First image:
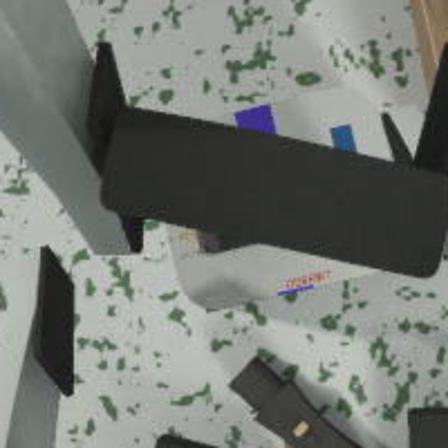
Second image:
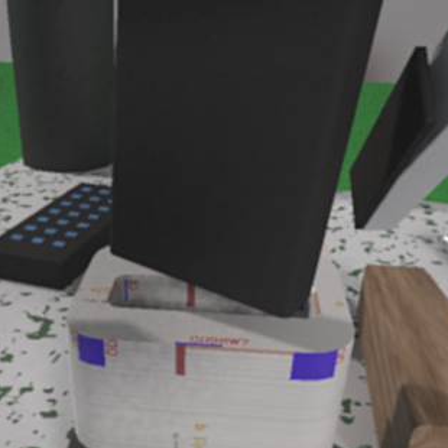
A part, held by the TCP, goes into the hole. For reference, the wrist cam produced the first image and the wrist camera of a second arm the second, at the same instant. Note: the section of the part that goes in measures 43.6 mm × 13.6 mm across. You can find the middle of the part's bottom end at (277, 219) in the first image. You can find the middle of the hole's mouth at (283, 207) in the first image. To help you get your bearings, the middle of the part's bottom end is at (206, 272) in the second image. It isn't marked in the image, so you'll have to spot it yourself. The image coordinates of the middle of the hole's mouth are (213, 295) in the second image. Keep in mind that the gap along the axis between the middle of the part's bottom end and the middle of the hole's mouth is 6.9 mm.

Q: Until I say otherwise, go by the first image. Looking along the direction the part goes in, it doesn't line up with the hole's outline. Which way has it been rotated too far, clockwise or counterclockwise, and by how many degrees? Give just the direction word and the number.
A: clockwise 25.8

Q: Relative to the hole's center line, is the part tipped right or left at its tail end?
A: Right

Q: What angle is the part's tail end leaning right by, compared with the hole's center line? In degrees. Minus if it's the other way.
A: 4.9

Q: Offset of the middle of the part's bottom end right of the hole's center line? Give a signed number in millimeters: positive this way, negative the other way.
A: -0.9

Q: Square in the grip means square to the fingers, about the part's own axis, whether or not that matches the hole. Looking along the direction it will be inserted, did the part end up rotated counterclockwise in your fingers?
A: No

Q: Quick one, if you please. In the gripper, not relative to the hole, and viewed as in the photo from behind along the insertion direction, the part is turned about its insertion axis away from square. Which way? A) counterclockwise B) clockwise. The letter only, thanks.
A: B

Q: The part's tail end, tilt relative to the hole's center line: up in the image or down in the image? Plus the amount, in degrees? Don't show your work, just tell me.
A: Down, 1.4°

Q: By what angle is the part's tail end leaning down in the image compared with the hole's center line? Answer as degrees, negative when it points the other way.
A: 1.4

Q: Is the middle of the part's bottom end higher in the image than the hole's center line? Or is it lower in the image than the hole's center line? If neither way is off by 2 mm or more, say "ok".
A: Lower

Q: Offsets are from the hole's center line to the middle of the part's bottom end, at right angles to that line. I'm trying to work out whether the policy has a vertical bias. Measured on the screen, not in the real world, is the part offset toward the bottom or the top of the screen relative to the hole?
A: Bottom

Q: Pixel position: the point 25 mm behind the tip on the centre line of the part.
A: (277, 215)

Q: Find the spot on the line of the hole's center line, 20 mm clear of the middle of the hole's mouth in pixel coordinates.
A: (276, 201)

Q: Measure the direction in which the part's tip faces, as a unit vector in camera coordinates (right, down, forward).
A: [0.00, -0.19, 0.98]

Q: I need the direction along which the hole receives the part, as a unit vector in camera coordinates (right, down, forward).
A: [0.08, -0.16, 0.98]

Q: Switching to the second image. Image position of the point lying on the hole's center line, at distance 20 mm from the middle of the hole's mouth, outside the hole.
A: (217, 209)

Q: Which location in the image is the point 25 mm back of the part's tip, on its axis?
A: (221, 158)

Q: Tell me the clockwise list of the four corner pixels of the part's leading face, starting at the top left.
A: (105, 253), (140, 232), (313, 293), (287, 321)

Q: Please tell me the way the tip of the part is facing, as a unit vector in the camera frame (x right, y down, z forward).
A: [-0.07, 0.81, 0.58]

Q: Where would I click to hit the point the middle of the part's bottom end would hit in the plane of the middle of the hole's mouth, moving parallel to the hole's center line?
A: (205, 301)

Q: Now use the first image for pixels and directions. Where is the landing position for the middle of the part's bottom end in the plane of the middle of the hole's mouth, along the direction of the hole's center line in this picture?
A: (280, 221)

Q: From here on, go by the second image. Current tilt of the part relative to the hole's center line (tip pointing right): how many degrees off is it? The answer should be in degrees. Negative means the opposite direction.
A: -4.3

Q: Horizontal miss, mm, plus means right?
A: -1.7 mm

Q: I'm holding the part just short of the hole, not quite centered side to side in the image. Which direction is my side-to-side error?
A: Leftward.
